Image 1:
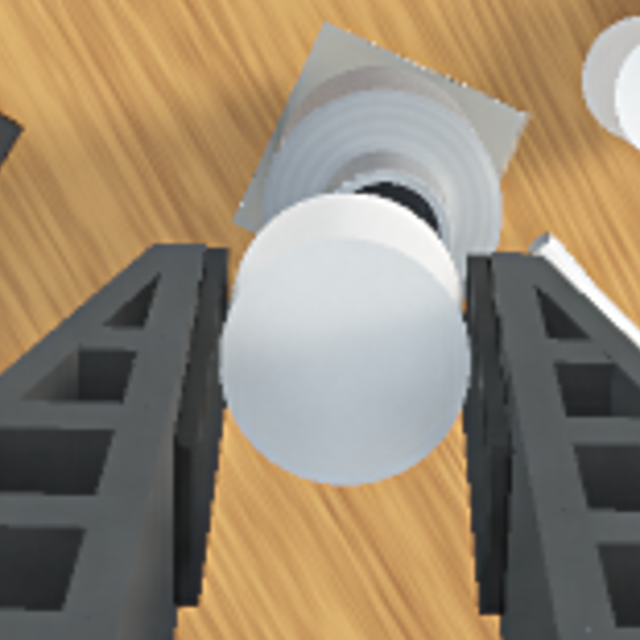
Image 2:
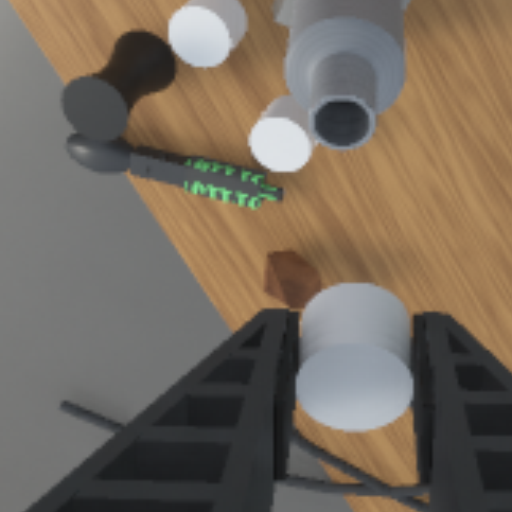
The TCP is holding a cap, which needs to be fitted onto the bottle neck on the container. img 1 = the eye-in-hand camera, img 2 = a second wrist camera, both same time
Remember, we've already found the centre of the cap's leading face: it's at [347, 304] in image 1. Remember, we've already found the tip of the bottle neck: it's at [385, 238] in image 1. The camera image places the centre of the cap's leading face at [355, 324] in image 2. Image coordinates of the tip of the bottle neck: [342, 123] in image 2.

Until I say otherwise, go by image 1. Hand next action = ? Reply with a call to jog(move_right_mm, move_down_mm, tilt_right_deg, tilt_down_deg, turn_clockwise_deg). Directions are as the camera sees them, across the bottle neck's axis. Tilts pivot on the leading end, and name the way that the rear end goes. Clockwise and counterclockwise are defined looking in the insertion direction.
jog(4.3, 3.8, 0, -5, 0)

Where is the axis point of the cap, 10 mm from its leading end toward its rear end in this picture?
[345, 338]

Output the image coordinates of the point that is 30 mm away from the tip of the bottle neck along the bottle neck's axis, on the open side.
[389, 283]

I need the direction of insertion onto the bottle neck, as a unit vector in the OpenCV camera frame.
[0.01, 0.04, 1.00]

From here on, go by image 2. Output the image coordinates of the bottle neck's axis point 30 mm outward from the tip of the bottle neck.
[337, 202]

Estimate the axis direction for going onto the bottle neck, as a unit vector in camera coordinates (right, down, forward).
[0.02, -0.56, 0.83]

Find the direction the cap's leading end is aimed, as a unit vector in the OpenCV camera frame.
[0.02, -0.48, 0.88]

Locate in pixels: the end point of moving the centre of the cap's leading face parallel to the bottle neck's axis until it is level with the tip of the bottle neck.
[360, 136]

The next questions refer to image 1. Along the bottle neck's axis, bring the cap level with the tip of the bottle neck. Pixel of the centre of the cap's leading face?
[349, 206]
